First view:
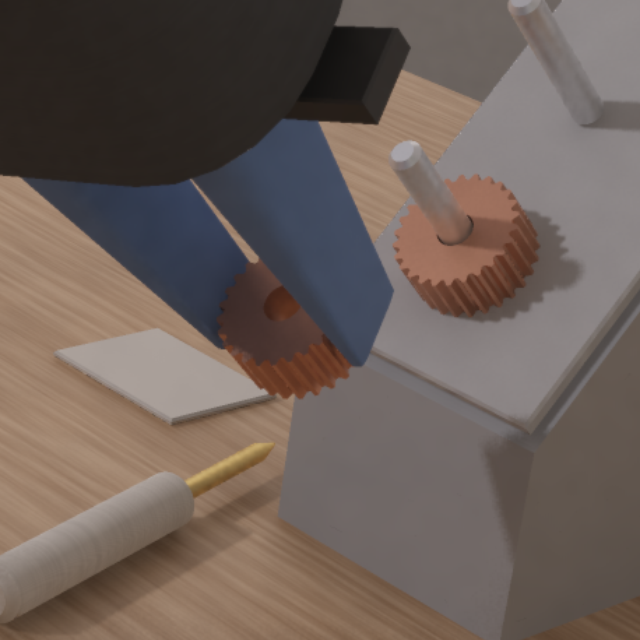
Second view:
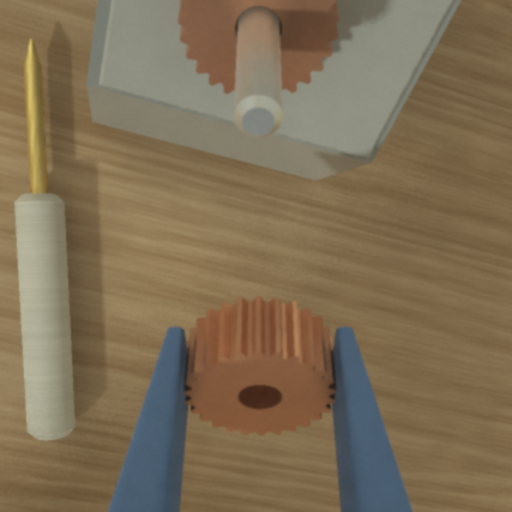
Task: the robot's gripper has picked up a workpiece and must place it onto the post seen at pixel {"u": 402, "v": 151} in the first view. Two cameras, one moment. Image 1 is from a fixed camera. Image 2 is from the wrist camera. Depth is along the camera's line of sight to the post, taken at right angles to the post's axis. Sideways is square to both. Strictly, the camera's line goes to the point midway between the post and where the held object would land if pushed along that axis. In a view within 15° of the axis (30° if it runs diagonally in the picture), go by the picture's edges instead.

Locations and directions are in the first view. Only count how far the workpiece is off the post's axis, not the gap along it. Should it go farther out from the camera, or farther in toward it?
Farther out from the camera, 29 mm.
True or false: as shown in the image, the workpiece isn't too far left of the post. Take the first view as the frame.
False
